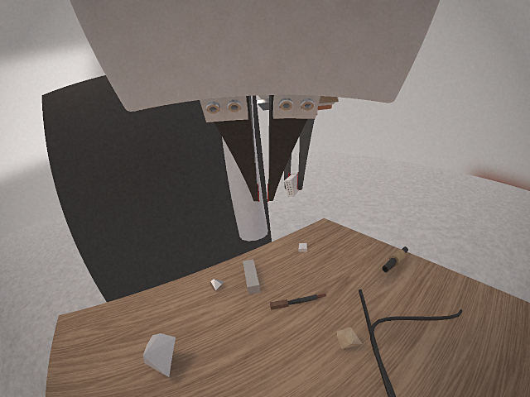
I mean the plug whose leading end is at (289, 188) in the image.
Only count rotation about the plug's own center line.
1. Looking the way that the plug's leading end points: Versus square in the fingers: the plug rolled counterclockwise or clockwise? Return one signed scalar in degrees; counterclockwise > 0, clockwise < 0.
-6

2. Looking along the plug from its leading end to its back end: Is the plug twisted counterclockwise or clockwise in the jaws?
counterclockwise
